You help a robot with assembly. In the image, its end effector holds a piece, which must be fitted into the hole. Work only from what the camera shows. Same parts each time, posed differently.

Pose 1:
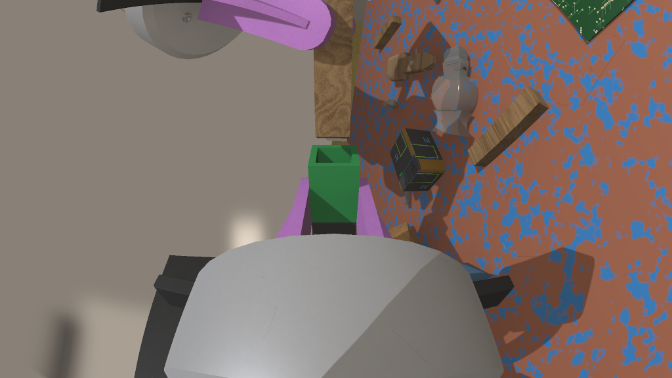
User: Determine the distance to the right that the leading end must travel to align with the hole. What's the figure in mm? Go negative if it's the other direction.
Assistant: 0.7
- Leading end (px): (332, 133)
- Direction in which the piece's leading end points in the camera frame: [-0.01, 0.83, 0.55]

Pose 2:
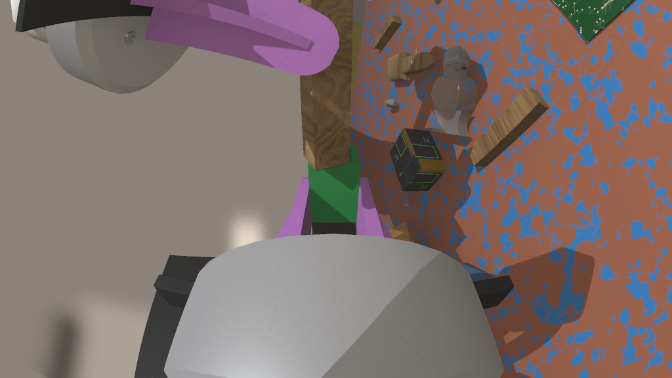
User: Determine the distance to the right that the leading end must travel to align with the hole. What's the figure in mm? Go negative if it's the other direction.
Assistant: 3.8
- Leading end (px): (325, 161)
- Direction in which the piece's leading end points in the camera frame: [-0.01, 0.83, 0.55]

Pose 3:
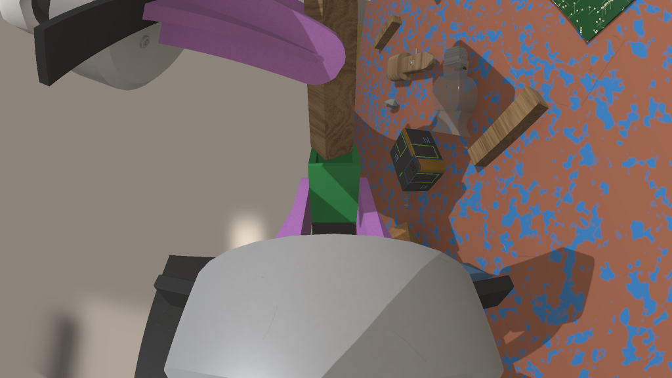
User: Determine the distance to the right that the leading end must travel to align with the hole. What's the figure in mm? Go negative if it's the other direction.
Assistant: 1.3
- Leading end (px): (331, 150)
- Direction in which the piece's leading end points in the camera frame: [0.00, 0.76, 0.65]

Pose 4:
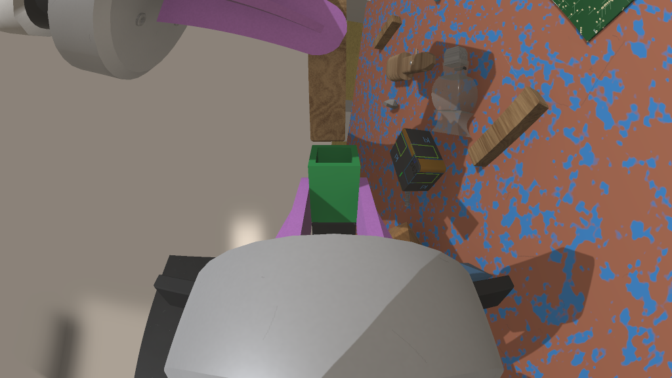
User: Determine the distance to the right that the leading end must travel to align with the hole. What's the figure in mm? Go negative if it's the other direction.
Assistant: 2.7
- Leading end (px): (328, 136)
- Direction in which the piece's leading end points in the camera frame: [0.00, 0.86, 0.51]
